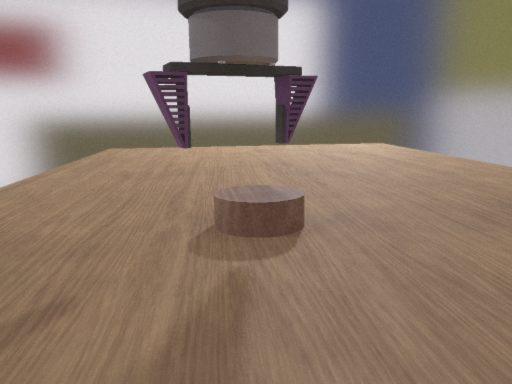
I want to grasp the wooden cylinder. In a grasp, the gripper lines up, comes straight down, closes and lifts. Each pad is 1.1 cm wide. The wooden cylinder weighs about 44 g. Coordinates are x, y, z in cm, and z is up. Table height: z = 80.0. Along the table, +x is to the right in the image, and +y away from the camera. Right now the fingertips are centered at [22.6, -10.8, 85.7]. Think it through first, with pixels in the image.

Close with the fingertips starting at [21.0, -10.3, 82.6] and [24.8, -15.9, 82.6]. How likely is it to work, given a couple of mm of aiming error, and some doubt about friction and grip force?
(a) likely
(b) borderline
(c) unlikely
Open fingertips: [215, 188] and [270, 204]
Their height above the table: 2.6 cm
Way in: clear.
Between the pads: nothing. They close 0.3 cm short of it.
Answer: c
